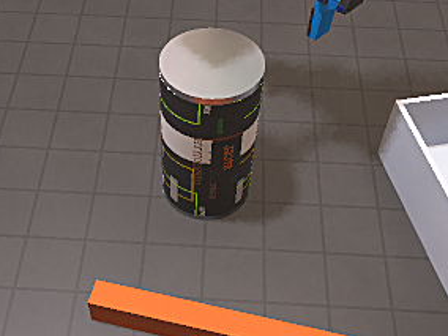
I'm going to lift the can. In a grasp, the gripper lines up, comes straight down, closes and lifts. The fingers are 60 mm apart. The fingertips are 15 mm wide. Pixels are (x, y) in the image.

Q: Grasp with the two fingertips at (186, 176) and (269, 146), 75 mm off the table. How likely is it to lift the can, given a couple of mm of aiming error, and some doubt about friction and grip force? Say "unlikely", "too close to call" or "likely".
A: unlikely
